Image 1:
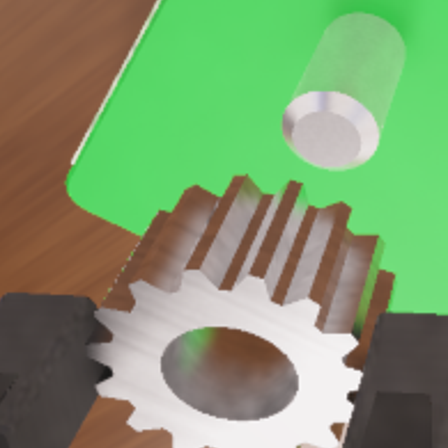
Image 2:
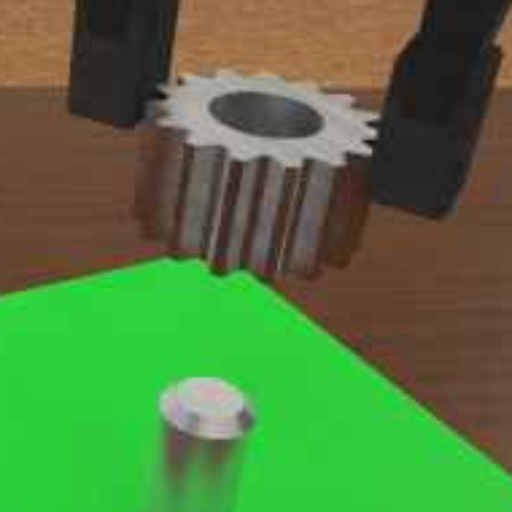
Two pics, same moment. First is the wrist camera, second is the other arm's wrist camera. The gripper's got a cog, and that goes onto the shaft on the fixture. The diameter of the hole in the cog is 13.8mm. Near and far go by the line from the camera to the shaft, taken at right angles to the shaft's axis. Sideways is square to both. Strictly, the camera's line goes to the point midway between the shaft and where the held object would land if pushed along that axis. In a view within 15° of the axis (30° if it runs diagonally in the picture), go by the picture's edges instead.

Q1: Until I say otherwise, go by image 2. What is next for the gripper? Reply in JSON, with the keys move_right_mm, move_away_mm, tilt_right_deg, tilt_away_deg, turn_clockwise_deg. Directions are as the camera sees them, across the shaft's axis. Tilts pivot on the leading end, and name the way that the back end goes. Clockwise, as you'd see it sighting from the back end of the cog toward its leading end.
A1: {"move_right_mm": 0.0, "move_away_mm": 0.0, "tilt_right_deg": 0, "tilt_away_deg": 0, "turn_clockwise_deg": 0}
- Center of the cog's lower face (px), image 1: (271,274)
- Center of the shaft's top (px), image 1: (326,139)
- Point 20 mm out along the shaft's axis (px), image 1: (288,234)
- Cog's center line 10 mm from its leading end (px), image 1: (244,339)
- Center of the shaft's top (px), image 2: (209,396)
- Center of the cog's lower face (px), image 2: (244,224)
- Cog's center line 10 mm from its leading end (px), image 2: (258,151)
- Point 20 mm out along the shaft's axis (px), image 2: (234,272)
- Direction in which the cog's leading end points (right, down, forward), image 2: [-0.08, 0.83, 0.55]
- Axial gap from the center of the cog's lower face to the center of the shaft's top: 27.0 mm
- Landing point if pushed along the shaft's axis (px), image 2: (210,397)
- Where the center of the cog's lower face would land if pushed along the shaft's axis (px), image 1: (326,139)
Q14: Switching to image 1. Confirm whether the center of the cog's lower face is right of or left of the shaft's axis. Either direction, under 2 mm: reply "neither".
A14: neither
